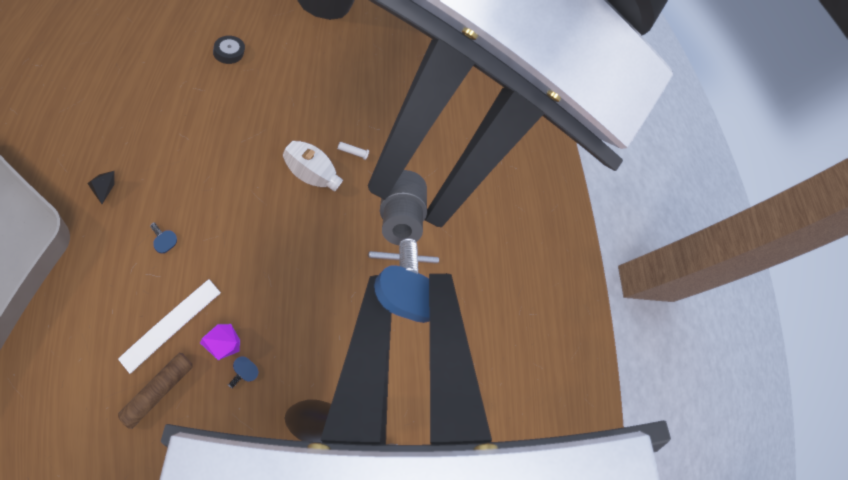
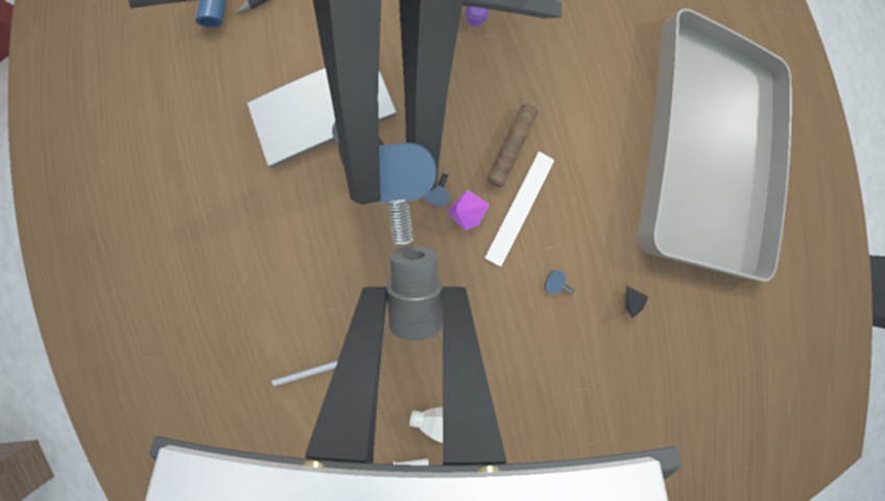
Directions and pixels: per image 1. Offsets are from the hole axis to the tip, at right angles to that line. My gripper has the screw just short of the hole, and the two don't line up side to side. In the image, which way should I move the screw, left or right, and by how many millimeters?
Left, 2 mm
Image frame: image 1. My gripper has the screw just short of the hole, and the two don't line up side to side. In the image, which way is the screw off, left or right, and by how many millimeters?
Right, 2 mm
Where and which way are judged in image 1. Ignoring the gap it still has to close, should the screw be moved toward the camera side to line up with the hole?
Yes
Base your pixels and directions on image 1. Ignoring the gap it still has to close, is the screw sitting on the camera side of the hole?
No
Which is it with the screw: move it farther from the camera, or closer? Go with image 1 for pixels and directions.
Move it closer to the camera, 2 mm.
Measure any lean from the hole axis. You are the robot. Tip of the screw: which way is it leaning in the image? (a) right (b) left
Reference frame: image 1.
b
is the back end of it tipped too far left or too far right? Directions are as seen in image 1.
right
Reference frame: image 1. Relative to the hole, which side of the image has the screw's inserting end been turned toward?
Left
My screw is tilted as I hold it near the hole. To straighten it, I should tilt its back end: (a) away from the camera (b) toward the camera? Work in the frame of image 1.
b
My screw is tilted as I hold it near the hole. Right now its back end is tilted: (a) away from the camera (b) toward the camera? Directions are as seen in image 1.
a
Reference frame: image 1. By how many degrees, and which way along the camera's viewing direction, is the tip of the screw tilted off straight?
4° toward the camera
